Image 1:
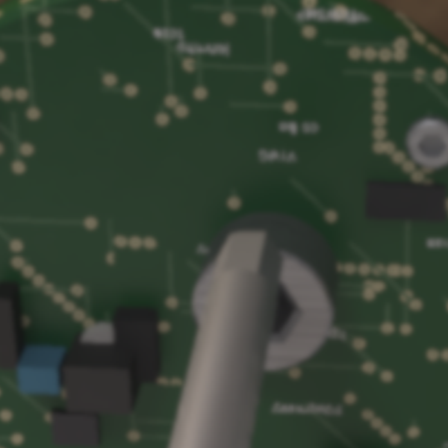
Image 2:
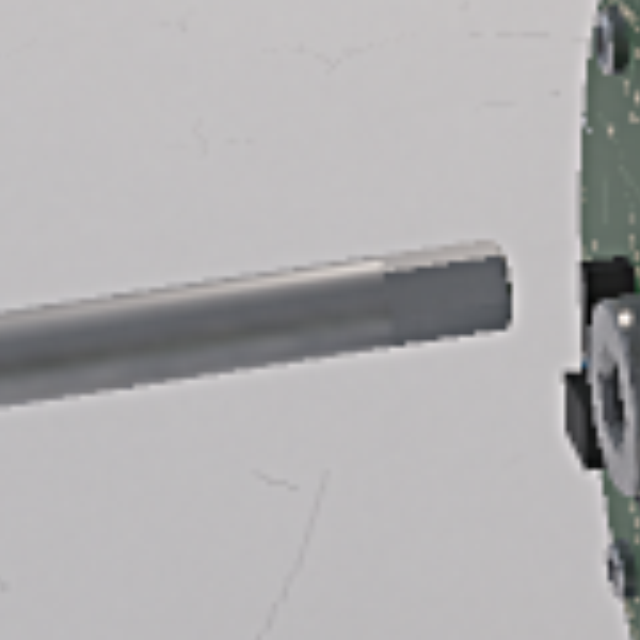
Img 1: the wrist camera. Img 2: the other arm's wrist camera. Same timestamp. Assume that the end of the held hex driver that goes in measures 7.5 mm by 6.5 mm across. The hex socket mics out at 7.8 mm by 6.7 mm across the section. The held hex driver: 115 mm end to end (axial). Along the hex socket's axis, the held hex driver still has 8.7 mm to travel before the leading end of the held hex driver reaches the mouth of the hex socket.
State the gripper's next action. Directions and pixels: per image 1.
Turn the held hex driver 2.8° clockwise, as seen from its back end. Shift the held hex driver 2.8 mm right and 11.5 mm away from the camera. Then slide it straight in.

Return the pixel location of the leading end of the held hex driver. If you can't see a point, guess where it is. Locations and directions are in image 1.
(251, 256)

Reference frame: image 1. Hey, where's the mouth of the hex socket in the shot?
(262, 311)

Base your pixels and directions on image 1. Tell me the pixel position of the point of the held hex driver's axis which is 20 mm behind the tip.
(232, 345)

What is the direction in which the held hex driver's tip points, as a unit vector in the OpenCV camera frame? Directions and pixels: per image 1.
[-0.02, -0.55, 0.84]

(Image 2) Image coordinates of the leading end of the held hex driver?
(504, 283)

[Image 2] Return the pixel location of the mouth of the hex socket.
(611, 399)

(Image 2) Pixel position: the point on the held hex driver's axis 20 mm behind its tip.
(260, 320)

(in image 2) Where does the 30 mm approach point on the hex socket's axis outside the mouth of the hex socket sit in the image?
(255, 446)

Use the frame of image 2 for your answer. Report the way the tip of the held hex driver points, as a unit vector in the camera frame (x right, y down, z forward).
[0.97, -0.16, 0.16]

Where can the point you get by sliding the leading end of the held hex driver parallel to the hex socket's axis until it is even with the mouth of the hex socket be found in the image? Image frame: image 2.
(608, 270)

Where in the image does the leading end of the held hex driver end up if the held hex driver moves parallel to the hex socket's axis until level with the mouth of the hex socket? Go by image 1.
(260, 222)
